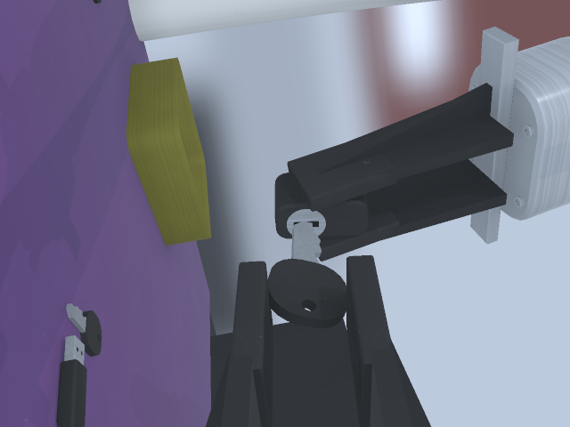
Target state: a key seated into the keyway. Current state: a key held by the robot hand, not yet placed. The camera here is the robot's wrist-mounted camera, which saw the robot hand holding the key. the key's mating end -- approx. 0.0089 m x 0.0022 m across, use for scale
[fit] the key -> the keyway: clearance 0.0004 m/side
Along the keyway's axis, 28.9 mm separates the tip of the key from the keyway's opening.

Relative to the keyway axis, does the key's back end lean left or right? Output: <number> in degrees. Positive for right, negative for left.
-2
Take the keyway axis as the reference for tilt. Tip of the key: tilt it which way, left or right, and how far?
2° to the left
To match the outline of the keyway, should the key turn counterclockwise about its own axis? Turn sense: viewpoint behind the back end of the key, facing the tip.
Yes
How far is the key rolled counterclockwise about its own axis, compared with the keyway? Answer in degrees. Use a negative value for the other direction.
-18
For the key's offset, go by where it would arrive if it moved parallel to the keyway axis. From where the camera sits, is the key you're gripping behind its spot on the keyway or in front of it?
In front
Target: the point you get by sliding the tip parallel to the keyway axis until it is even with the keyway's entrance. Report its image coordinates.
[303, 173]
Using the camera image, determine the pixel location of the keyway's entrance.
[306, 224]
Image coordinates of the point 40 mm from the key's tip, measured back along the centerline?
[307, 317]
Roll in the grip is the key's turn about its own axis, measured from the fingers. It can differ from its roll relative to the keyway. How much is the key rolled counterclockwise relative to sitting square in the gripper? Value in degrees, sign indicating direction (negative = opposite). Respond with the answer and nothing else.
-18
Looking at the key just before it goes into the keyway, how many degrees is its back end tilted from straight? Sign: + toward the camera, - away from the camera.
+3°
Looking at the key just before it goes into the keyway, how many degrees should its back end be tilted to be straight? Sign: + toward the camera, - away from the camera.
-3°
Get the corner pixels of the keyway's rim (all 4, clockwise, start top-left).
[293, 222], [318, 220], [319, 226], [293, 228]
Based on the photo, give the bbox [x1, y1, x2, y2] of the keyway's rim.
[293, 220, 319, 228]
